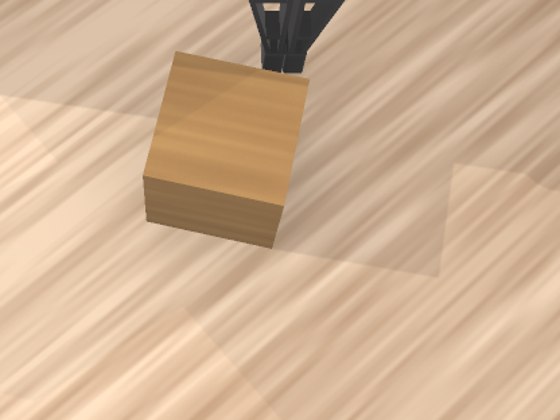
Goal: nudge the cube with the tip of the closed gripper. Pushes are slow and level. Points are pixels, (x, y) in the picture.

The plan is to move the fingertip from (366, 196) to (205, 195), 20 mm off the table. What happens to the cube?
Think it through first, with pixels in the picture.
In the picture, it goes mostly left.
The center of mass is at (225, 152).
The push's line passes below the center of mass.
Pushing left, below the center of mass, turns it clockwise.
Answer: It slides, and turns clockwise by about 45° (seen from above).
